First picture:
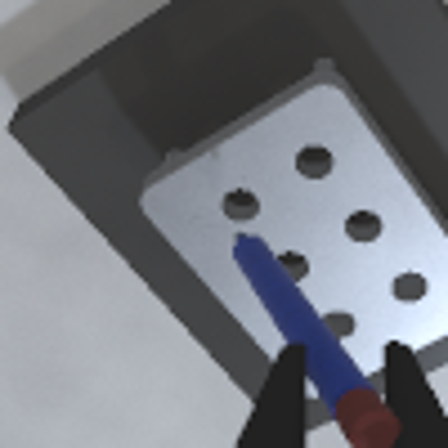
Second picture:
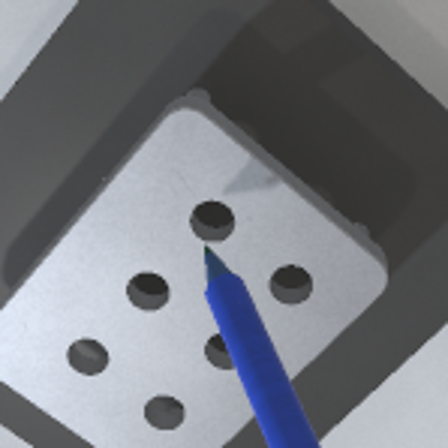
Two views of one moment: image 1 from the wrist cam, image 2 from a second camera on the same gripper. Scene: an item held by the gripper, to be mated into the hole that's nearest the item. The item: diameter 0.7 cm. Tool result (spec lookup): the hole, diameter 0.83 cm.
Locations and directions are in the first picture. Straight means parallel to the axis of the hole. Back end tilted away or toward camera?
toward
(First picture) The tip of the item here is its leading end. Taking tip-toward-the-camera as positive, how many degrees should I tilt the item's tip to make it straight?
18 degrees
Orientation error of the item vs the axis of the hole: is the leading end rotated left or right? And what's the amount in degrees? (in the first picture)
Left, 13°
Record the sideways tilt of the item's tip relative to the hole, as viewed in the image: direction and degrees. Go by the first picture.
Left, 13°
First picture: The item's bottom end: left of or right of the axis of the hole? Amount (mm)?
Right, 0.1 mm
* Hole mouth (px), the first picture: [240, 205]
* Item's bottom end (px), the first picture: [237, 232]
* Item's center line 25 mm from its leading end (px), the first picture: [262, 269]
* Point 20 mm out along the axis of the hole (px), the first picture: [234, 256]
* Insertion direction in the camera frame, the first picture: [0.03, -0.53, 0.85]
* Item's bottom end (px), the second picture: [205, 246]
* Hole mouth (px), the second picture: [212, 221]
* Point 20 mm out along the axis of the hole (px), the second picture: [203, 269]
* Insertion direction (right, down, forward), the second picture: [0.03, -0.53, 0.85]
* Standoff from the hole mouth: 10.2 mm
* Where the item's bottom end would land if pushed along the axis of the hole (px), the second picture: [210, 222]
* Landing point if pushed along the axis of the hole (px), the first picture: [240, 207]
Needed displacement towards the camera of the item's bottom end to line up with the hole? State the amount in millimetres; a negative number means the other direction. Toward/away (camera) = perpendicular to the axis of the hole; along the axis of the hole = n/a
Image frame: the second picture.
0.2
